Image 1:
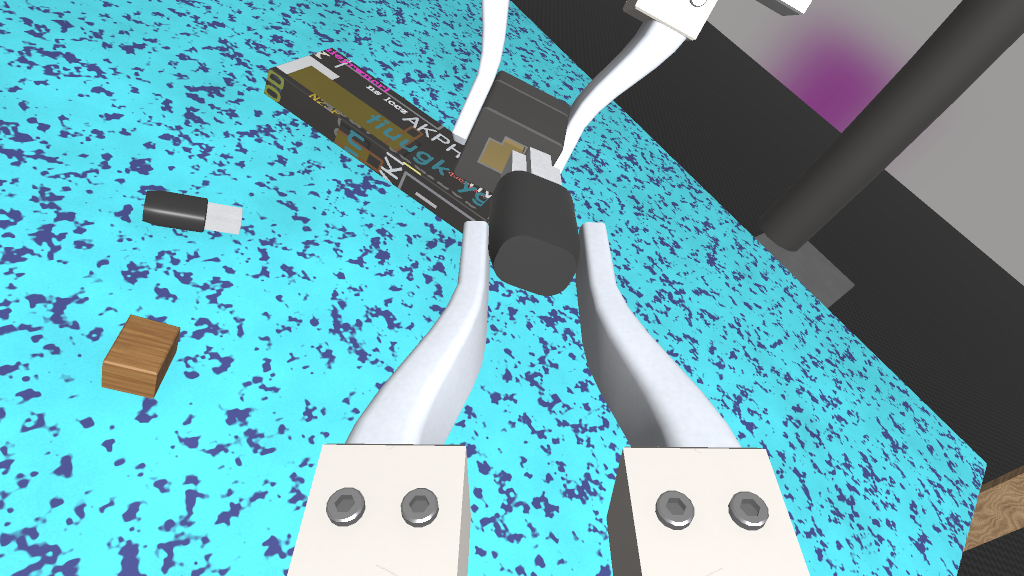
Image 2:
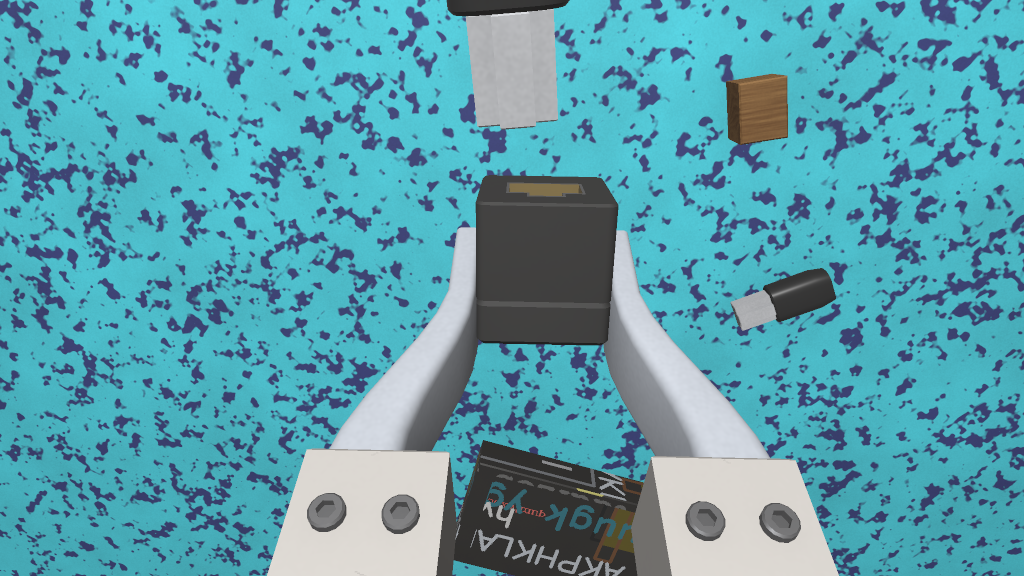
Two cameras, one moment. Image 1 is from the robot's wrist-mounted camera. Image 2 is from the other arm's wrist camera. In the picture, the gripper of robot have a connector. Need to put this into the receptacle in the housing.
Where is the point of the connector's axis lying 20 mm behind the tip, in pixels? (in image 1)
[532, 213]

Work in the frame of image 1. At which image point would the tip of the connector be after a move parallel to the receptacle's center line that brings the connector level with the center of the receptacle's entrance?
[536, 147]

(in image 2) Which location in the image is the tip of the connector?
[516, 118]

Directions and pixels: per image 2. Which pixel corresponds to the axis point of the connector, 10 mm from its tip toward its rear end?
[511, 47]

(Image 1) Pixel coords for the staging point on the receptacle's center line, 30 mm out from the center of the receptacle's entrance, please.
[484, 230]

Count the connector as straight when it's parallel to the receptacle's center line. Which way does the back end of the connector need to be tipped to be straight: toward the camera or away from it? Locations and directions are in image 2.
The back end needs to be tipped away from the camera.

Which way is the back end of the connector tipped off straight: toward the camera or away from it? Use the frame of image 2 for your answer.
The back end is tipped toward the camera.

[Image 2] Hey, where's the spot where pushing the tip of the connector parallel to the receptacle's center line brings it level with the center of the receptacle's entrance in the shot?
[515, 197]

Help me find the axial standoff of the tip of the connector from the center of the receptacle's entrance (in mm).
11.9

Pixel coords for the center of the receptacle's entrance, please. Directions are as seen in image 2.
[545, 188]

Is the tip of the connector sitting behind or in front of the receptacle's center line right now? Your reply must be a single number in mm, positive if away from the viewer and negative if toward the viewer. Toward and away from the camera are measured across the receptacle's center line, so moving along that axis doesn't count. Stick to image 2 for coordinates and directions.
-7.2

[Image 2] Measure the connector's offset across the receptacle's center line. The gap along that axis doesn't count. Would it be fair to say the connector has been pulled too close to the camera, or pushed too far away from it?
pulled

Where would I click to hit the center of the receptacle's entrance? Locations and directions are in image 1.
[506, 161]

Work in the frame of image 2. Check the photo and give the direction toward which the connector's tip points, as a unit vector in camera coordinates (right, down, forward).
[0.08, 0.87, 0.49]

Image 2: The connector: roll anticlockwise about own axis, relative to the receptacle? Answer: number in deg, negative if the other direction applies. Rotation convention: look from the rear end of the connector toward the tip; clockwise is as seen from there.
2

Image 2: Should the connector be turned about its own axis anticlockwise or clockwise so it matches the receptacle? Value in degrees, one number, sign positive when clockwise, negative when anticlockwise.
2

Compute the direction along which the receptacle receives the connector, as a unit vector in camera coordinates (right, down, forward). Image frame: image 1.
[0.15, -0.63, 0.76]

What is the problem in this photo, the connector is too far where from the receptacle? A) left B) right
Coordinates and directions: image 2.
A

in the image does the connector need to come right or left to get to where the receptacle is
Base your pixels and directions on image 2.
right

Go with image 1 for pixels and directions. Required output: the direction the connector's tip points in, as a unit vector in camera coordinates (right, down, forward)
[0.00, -0.56, 0.83]

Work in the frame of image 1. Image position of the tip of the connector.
[530, 171]

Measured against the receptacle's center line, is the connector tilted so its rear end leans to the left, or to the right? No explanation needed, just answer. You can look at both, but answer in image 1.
Right

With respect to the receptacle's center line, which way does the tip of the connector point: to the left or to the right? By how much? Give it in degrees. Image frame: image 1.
7 deg left
